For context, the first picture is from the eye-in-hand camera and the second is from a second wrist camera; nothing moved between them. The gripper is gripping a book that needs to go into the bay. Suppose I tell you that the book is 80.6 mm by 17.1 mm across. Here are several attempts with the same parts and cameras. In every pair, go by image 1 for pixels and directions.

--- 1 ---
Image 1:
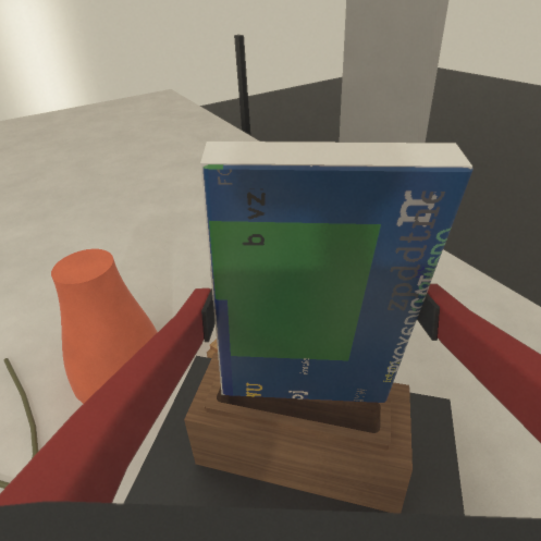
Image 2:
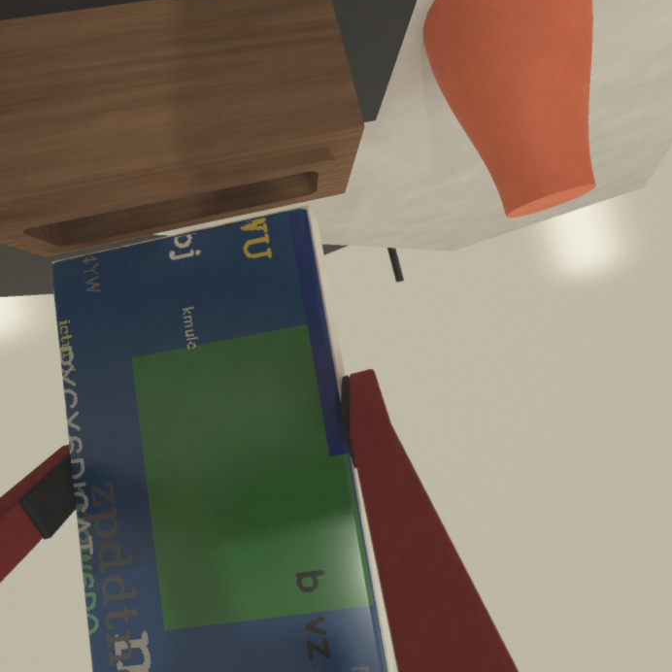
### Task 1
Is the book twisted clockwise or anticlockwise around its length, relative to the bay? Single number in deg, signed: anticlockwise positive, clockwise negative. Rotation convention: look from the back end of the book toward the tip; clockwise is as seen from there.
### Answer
12
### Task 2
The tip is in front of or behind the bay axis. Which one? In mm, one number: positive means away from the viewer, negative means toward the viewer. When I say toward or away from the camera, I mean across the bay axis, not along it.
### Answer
3.6
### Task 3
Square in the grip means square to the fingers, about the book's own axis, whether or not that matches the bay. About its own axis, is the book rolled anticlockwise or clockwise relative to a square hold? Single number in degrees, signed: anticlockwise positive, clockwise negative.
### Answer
0
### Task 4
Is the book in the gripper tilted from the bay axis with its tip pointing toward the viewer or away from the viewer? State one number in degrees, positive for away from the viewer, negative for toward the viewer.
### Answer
6
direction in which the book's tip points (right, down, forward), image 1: [0.02, 0.76, 0.65]
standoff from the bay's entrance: 8.5 mm

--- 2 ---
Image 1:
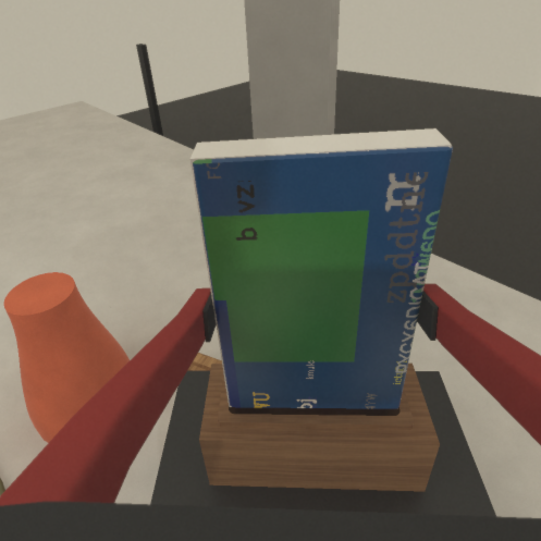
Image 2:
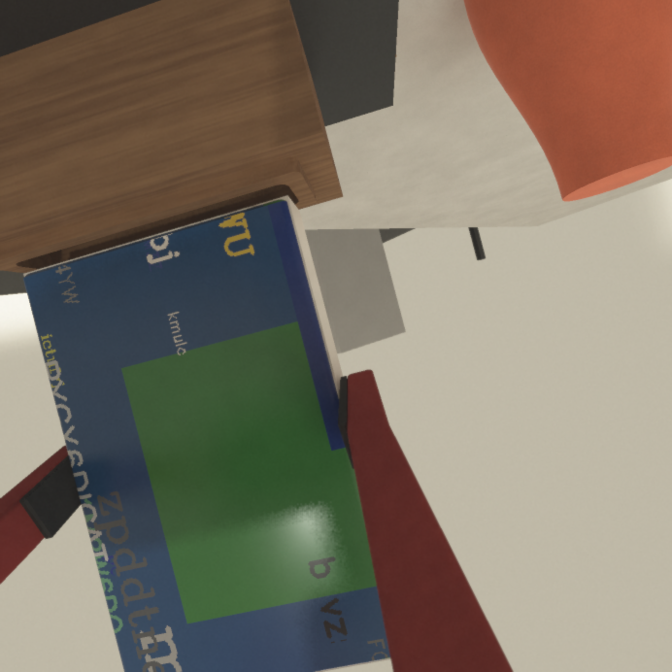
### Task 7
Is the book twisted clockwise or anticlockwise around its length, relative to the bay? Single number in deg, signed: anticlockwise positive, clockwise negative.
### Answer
0
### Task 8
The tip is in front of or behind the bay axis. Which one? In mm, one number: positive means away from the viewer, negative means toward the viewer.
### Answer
0.0
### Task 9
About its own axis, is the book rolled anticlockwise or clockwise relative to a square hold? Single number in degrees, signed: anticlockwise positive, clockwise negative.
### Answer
0
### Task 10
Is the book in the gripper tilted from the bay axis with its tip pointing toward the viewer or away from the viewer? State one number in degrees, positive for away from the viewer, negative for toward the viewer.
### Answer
0
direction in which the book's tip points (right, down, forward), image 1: [0.08, 0.82, 0.56]
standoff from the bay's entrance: 2.8 mm

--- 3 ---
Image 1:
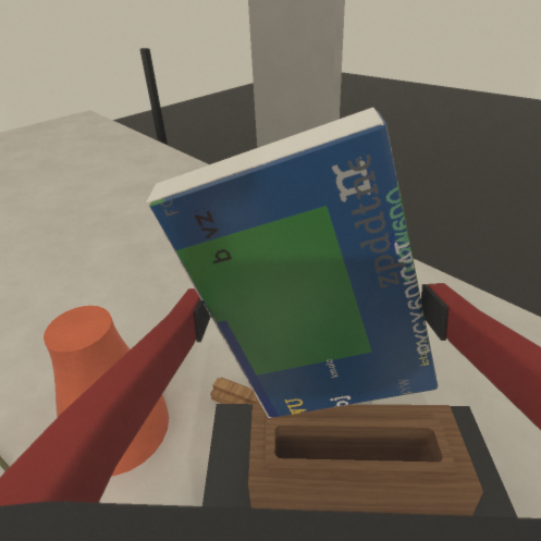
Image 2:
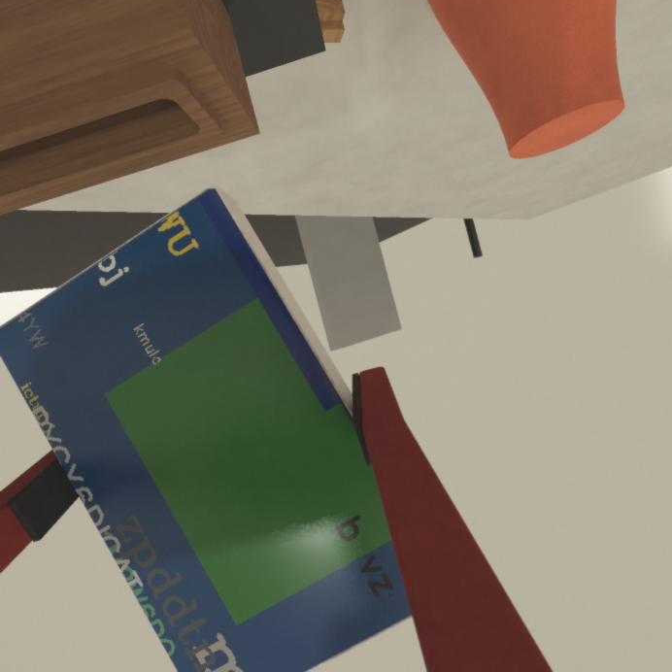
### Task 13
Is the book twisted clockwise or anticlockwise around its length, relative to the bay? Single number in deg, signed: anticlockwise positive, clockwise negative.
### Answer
0
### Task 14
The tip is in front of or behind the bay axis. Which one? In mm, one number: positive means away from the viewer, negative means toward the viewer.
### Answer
6.2
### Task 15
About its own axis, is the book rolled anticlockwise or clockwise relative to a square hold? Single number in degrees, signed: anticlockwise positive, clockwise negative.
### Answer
0
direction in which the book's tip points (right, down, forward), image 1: [0.37, 0.77, 0.52]
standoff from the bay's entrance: 31.6 mm

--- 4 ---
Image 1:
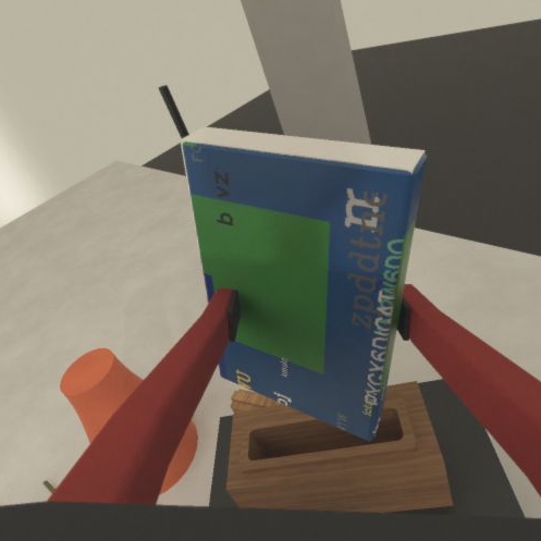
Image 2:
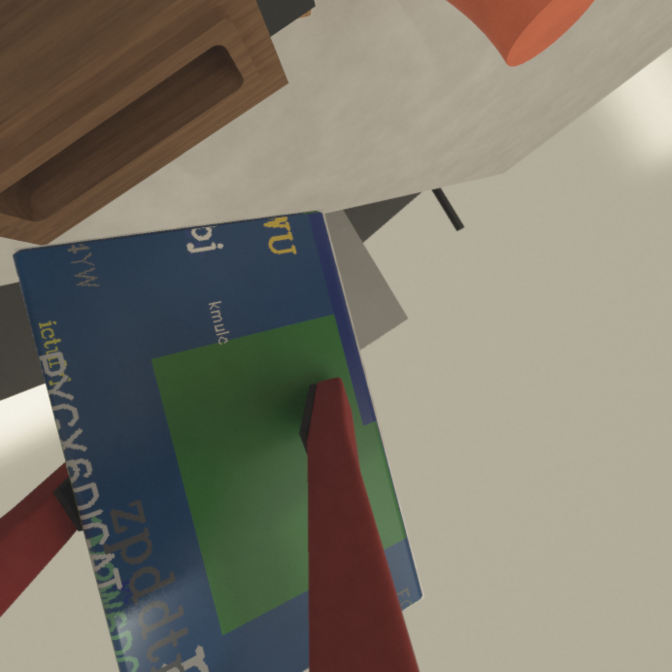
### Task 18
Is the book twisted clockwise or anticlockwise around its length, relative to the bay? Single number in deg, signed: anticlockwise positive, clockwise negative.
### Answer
-27
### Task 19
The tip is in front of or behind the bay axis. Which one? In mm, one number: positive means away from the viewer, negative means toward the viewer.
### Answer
1.9
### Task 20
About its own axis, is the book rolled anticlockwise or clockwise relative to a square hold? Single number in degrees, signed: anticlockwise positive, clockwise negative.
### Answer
-27
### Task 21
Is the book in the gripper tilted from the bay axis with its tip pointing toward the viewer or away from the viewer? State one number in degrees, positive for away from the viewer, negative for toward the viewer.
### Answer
5
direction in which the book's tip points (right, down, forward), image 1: [0.08, 0.82, 0.56]
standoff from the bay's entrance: 34.3 mm

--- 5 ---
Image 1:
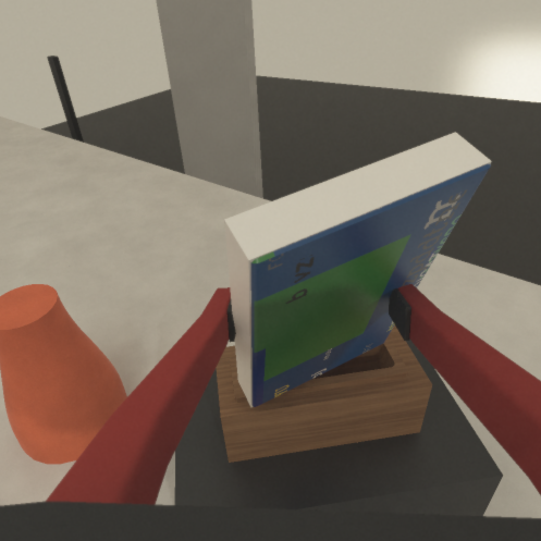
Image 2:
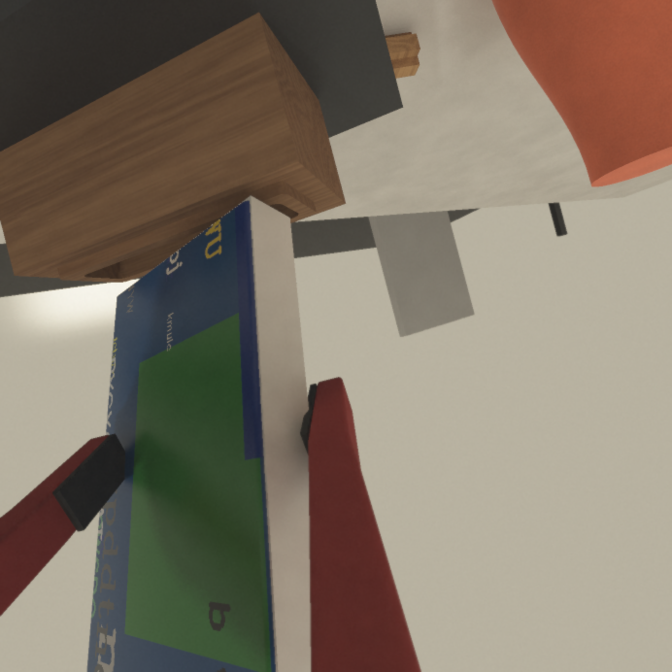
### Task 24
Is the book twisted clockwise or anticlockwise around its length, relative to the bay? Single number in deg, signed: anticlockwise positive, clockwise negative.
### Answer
18
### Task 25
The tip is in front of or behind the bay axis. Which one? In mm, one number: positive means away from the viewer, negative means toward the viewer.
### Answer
-3.3
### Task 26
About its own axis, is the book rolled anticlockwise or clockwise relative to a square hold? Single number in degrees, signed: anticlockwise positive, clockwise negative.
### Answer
28
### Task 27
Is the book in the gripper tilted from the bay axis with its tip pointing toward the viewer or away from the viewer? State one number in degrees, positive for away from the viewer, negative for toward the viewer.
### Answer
19
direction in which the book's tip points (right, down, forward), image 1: [0.03, 0.58, 0.82]
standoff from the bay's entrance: 6.5 mm
